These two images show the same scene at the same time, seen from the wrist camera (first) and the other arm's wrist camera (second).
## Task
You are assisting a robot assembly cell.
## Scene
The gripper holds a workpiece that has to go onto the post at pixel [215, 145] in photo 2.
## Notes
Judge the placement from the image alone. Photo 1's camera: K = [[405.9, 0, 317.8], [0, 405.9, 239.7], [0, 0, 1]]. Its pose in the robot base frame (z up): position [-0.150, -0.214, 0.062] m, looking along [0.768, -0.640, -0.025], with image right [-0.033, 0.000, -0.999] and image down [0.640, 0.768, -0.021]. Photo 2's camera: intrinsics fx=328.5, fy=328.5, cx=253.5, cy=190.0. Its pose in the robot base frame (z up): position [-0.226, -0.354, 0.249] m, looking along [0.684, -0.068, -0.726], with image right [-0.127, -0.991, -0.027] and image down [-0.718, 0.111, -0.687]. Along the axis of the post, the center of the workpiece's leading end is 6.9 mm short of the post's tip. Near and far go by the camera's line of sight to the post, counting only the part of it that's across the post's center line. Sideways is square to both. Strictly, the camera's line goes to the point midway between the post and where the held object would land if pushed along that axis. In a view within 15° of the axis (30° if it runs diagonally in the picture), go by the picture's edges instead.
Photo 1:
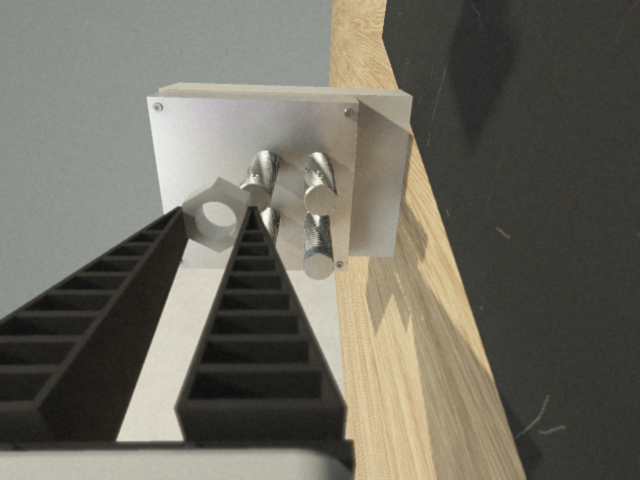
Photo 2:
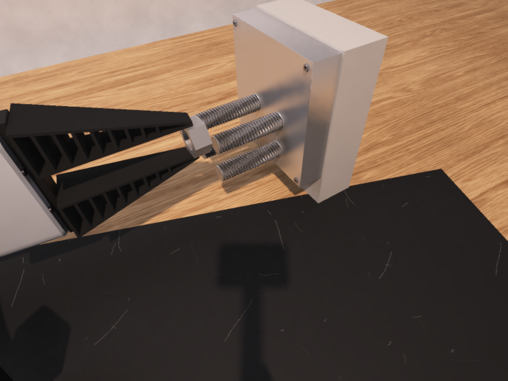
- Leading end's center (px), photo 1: (222, 208)
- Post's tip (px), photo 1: (253, 199)
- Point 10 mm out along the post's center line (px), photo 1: (250, 207)
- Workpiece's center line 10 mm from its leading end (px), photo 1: (217, 217)
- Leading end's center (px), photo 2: (203, 133)
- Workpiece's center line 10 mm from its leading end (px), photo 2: (191, 138)
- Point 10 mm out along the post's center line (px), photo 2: (203, 149)
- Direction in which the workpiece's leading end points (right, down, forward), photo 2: [0.85, -0.41, 0.34]
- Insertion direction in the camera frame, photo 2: [0.85, -0.40, 0.34]
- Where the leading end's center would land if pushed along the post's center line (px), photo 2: (211, 130)
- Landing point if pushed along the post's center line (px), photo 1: (225, 203)

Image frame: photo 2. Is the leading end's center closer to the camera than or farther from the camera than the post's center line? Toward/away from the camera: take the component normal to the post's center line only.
Closer

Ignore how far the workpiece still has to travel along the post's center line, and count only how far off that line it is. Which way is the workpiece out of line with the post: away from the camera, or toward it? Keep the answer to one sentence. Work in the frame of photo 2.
It is out of line toward the camera.

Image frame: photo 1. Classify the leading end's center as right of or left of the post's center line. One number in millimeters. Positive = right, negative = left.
-10.5

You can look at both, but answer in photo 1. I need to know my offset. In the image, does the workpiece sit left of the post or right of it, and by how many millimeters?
Left of it, 10.5 mm
